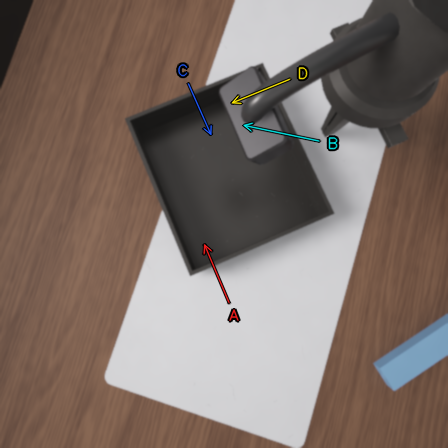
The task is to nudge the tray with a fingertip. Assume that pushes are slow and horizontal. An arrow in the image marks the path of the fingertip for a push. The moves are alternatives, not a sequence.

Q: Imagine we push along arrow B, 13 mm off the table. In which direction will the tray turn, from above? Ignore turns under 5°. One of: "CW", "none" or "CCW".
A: CCW

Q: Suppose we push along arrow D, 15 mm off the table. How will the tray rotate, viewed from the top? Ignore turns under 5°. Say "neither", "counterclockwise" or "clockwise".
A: counterclockwise
